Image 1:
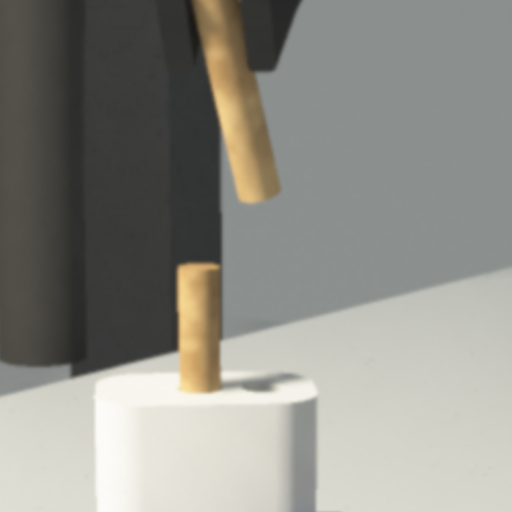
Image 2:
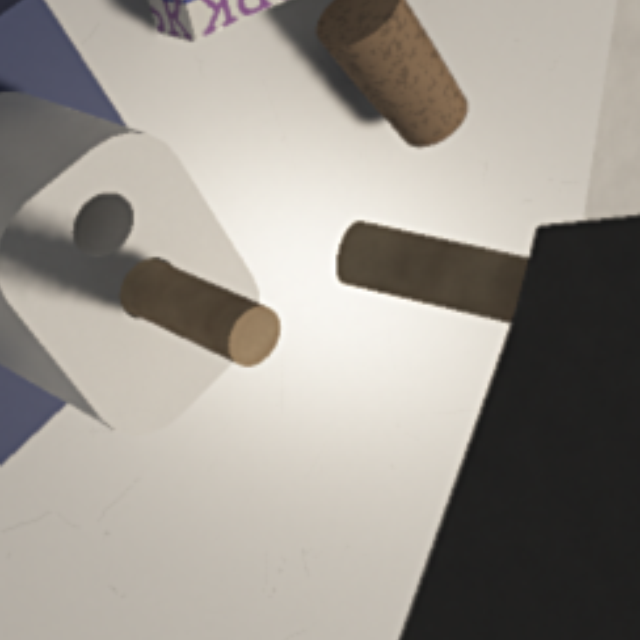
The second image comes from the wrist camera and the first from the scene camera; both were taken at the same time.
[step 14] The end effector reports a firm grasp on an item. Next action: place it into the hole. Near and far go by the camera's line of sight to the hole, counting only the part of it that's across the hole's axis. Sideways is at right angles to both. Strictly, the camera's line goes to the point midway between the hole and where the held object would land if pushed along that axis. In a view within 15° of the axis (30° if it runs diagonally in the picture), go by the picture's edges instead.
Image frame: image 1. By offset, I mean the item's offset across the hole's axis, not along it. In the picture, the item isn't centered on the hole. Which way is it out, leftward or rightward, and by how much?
Leftward, 1 mm
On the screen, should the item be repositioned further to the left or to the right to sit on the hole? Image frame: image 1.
It should be repositioned further to the right.
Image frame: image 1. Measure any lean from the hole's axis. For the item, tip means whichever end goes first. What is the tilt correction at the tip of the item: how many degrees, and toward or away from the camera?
17° toward the camera
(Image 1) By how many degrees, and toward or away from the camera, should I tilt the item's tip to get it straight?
17 degrees, toward the camera.
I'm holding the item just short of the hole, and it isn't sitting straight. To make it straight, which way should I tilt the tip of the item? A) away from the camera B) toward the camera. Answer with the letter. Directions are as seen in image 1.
B
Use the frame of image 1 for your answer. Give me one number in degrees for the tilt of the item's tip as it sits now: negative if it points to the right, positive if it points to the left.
-12°
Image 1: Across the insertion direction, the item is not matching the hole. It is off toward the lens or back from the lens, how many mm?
Toward the lens, 10 mm.
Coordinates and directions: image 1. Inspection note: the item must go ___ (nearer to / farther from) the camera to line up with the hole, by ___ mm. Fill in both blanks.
Farther from, 10 mm
